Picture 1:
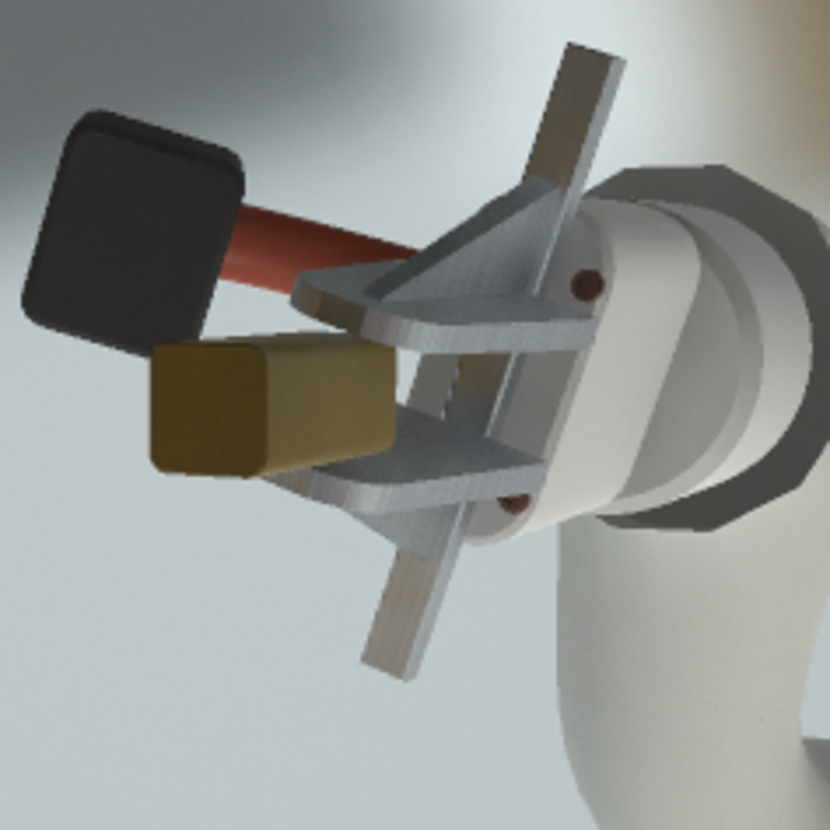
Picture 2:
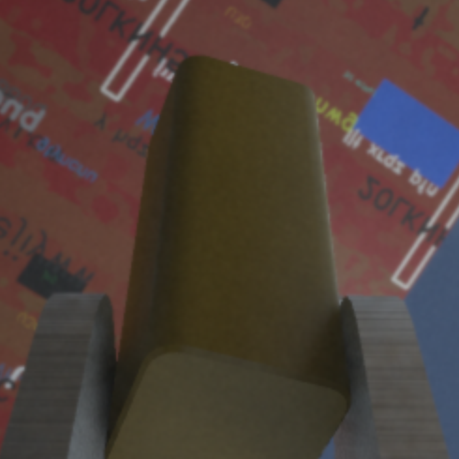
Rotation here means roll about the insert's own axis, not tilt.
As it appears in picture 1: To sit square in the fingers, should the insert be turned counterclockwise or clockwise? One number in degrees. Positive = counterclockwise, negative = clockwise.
-18
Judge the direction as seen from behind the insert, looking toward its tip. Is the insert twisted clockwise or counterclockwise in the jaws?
Clockwise
